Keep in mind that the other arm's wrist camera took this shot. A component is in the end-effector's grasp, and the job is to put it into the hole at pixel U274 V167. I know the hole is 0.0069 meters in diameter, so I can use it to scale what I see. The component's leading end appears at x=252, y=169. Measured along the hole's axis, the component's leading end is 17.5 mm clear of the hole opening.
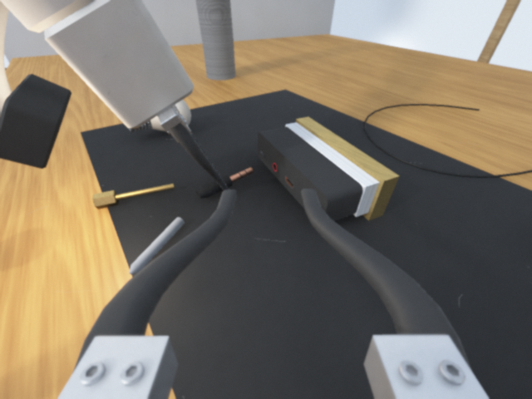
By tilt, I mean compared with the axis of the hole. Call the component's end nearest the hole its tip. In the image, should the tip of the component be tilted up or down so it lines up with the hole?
down
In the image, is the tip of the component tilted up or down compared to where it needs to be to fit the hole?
up
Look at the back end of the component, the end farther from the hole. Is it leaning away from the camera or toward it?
Toward it
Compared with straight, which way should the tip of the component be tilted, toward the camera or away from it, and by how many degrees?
Toward the camera, 12.9°
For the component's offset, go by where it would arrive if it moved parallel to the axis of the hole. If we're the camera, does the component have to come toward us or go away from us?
toward us
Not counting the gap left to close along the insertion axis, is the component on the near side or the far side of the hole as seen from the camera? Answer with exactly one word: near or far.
far
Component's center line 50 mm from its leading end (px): x=211, y=188
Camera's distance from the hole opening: 26.0 cm
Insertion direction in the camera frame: [0.90, -0.26, 0.34]
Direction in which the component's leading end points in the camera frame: [0.75, -0.42, 0.52]
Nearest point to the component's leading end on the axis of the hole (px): x=259, y=171
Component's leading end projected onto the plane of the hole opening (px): x=266, y=166
